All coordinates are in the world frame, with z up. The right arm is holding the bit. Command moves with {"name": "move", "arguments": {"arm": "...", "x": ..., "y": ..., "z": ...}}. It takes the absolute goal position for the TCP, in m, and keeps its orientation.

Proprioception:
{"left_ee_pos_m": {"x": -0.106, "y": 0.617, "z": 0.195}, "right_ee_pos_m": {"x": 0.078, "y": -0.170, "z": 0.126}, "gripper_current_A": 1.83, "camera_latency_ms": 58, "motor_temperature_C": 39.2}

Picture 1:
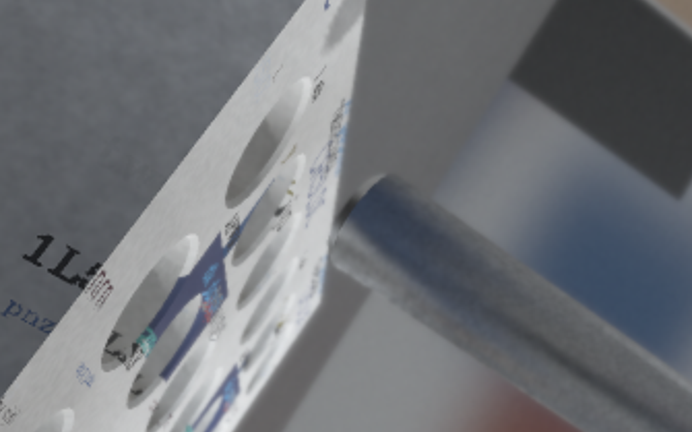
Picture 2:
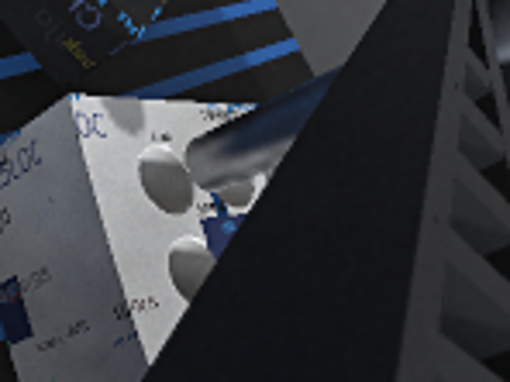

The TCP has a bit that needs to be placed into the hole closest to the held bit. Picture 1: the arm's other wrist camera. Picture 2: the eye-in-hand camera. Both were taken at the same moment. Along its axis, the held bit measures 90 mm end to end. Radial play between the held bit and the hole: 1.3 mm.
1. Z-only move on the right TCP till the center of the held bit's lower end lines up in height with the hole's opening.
{"name": "move", "arguments": {"arm": "right", "x": 0.078, "y": -0.170, "z": 0.117}}
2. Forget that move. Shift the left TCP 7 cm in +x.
{"name": "move", "arguments": {"arm": "left", "x": -0.036, "y": 0.617, "z": 0.195}}
